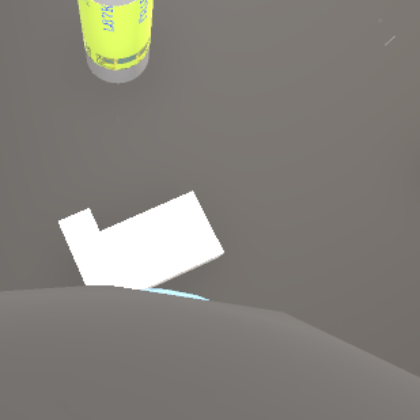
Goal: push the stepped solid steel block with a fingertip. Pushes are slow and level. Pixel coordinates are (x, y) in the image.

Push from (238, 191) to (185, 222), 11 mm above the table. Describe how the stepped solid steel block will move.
It slides along with almost no turn.
